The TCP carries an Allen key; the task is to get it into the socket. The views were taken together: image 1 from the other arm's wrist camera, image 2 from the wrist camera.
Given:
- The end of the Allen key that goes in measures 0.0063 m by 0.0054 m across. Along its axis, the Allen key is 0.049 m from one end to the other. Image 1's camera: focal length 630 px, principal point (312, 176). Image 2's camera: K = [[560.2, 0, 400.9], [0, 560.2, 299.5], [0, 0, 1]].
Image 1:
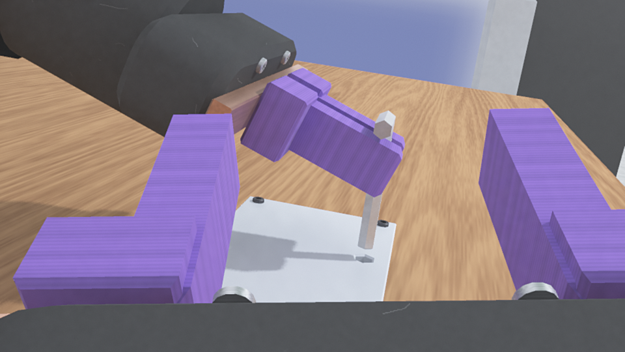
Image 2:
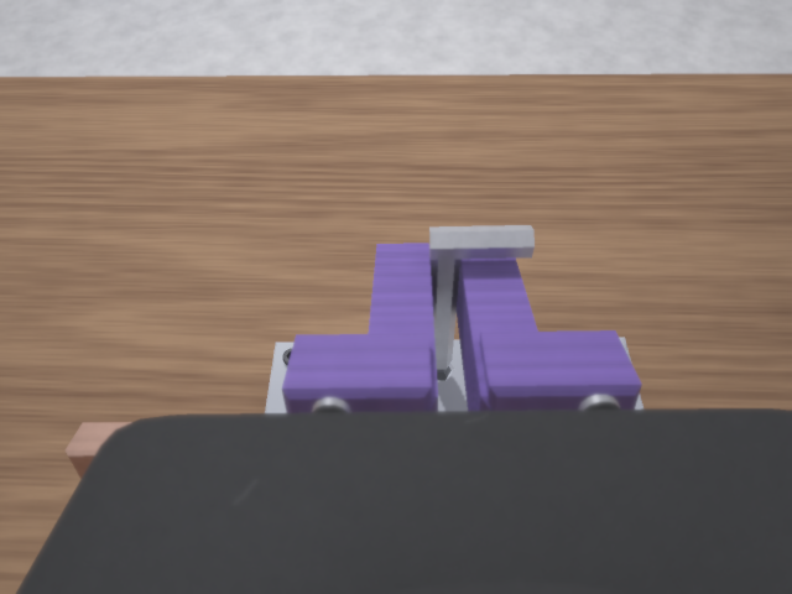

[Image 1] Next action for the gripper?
It's lined up and straight, so push it straight in.
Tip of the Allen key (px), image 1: (365, 246)
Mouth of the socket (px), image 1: (363, 258)
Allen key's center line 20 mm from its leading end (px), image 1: (374, 193)
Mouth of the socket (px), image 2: (438, 369)
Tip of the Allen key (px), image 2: (439, 360)
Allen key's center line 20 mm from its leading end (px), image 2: (442, 317)
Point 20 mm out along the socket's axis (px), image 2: (440, 328)
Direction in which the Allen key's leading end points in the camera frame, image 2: [0.03, 0.58, 0.82]
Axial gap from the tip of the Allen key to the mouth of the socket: 4.7 mm
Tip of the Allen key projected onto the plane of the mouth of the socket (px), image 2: (439, 369)
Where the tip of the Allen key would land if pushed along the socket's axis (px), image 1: (363, 258)
